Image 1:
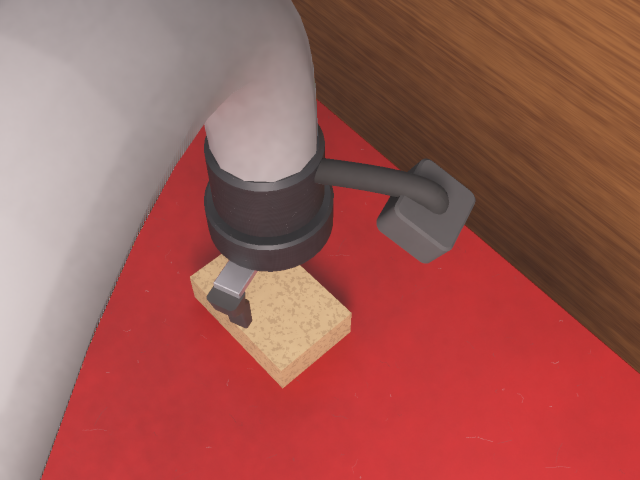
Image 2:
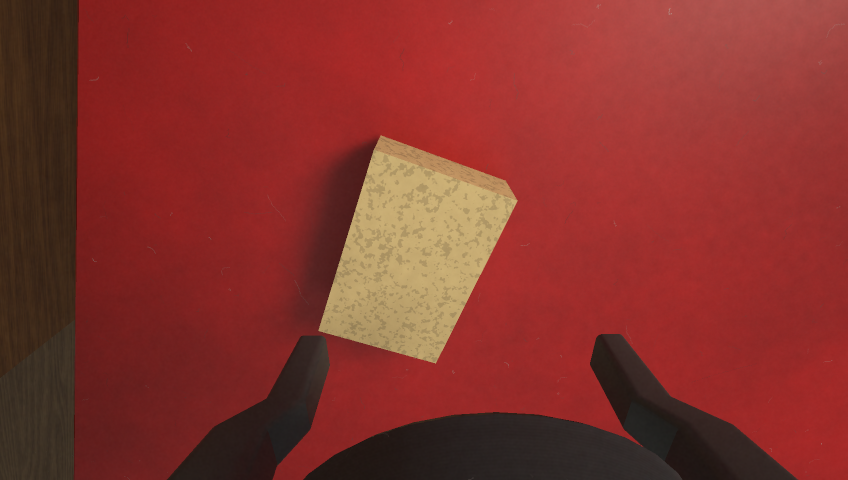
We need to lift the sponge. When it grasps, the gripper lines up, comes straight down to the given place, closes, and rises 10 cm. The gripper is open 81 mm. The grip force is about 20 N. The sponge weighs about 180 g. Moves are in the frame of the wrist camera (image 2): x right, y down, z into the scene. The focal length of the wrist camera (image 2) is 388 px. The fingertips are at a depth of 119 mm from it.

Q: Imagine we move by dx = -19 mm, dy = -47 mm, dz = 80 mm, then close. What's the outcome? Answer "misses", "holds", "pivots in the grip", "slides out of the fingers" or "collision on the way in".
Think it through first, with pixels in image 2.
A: Open fingertips: (329, 215) and (488, 214)
Their height above the table: 17 mm
Way in: a finger hits the sponge at (508, 212).
Answer: collision on the way in
